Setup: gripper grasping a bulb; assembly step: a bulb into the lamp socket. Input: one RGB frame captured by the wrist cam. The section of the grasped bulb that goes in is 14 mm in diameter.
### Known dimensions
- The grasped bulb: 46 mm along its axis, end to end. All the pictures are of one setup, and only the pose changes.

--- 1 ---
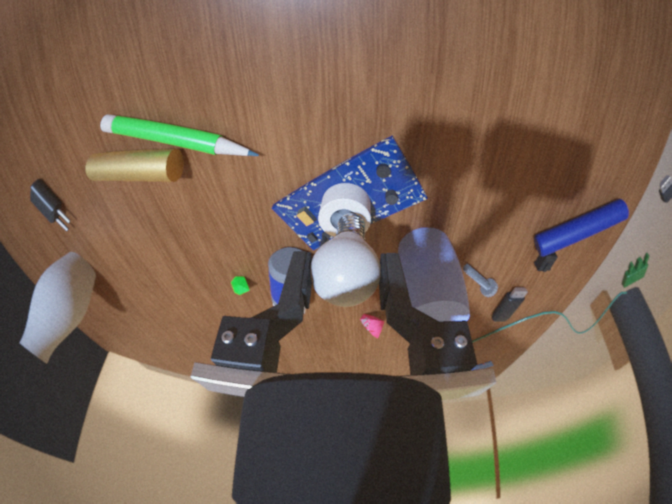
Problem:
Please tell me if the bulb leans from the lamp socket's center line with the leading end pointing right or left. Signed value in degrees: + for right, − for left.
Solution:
+2
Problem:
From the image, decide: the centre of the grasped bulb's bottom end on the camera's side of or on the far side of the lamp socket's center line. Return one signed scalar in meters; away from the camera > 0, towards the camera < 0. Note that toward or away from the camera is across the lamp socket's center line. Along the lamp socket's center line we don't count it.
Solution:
-0.0019
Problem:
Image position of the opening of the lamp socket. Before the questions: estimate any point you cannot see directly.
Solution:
[344, 220]

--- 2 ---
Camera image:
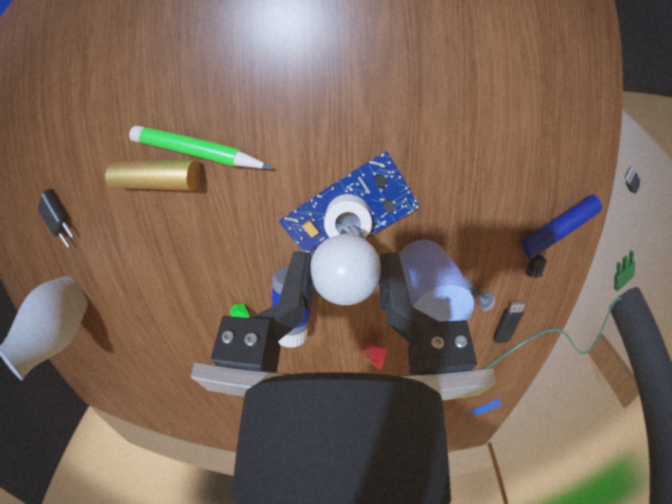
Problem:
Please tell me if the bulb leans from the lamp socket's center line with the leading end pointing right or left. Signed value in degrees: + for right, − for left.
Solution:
+6
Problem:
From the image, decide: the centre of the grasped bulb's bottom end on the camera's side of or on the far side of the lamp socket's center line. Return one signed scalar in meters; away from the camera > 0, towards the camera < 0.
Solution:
+0.0004
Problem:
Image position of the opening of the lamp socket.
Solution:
[347, 224]
